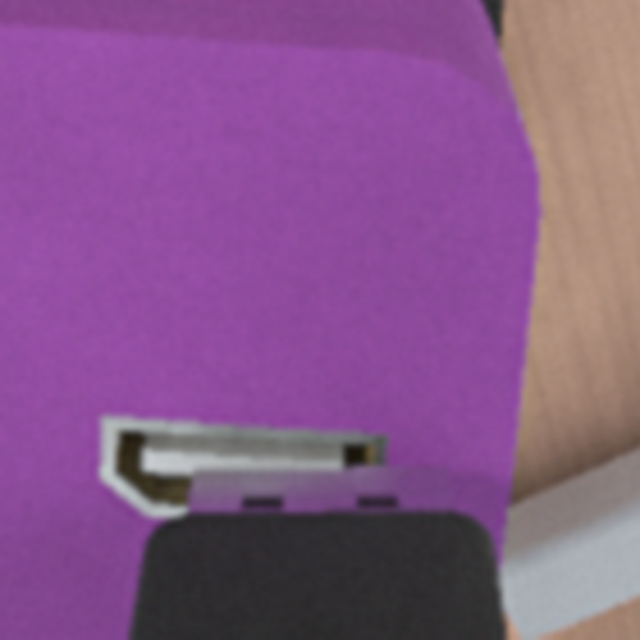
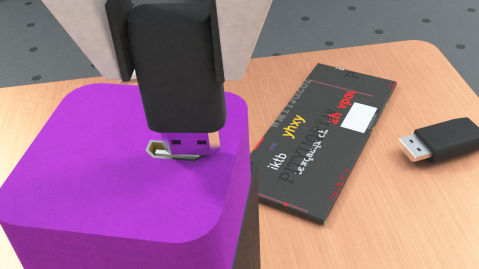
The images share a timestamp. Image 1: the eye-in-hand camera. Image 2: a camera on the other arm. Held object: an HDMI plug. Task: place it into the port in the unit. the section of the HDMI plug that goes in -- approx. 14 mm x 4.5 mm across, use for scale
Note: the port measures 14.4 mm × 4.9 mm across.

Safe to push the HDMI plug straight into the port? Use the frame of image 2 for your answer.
Not yet. Turn the HDMI plug 5° clockwise, as seen from its back end. Shift the HDMI plug 3.9 mm to the left and 2.1 mm away from the viewer. Then push it straight in.
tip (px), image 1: (321, 499)
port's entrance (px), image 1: (242, 474)
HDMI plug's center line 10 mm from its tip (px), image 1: (319, 591)
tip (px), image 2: (192, 149)
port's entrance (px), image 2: (176, 150)
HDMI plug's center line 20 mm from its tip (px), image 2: (181, 82)
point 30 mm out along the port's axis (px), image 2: (159, 46)
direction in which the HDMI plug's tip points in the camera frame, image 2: [0.07, 0.77, 0.64]
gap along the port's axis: 1.5 mm
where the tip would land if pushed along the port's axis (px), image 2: (193, 153)
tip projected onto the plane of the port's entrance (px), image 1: (320, 487)
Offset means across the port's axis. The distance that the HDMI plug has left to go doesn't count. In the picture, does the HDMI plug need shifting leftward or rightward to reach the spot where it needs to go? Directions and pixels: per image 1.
It needs shifting leftward.
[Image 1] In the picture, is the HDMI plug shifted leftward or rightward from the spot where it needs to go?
It's shifted rightward.
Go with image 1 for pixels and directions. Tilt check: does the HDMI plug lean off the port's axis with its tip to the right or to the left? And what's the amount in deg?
1° right
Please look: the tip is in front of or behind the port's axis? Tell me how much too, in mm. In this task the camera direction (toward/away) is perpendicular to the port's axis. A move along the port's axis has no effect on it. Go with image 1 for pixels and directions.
0.8 mm behind
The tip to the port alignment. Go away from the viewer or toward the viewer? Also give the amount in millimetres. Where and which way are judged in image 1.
0.8 mm toward
